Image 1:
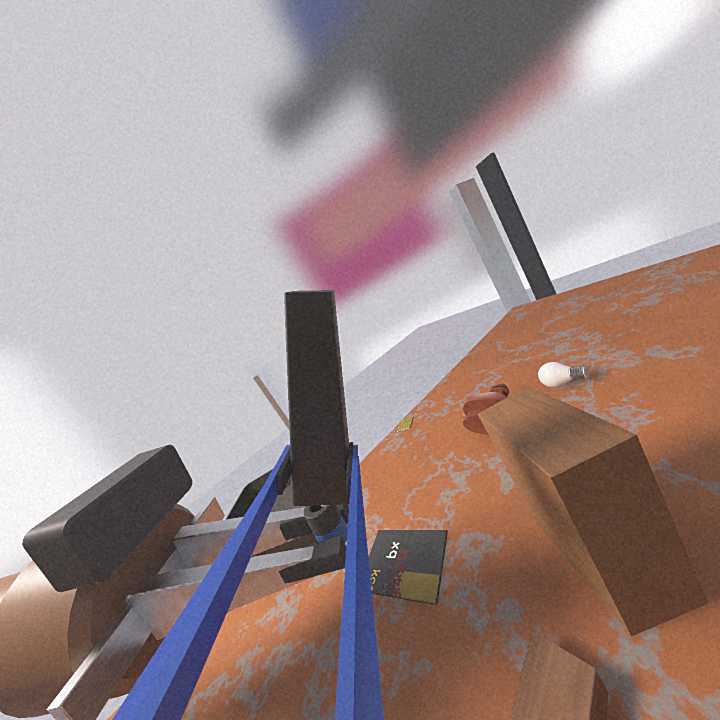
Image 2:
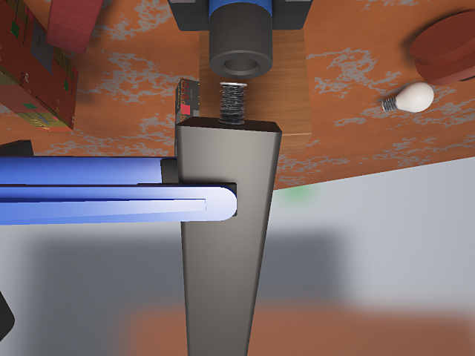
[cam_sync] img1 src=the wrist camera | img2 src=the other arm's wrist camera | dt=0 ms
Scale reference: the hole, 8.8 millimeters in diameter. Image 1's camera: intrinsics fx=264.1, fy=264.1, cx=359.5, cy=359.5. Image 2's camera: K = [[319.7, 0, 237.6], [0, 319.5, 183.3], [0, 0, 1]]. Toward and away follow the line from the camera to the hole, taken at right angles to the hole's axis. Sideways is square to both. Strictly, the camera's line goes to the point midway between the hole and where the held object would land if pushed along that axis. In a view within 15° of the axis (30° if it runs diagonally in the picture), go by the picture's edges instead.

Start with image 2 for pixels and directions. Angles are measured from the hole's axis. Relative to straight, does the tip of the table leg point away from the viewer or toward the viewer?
toward
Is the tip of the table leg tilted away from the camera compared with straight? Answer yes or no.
no
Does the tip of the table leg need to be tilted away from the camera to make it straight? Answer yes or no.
yes
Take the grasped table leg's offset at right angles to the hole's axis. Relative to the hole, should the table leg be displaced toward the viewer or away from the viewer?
Toward the viewer
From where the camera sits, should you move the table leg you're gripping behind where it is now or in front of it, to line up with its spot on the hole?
In front
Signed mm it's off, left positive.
2 mm
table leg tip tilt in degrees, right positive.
4
